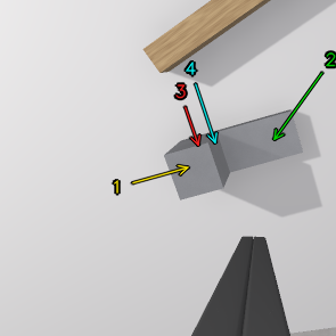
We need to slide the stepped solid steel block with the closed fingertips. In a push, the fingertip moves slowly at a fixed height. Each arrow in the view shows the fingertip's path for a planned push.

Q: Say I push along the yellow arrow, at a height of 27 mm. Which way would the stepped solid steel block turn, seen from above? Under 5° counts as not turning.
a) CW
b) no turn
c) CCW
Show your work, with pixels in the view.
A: The push goes from [132, 183] to [187, 167].
In the view, it goes mostly right.
The center of mass is at [217, 156].
The push's line passes through the center of mass.
Pushing right, through the center of mass, slides it with almost no turn.
Answer: b
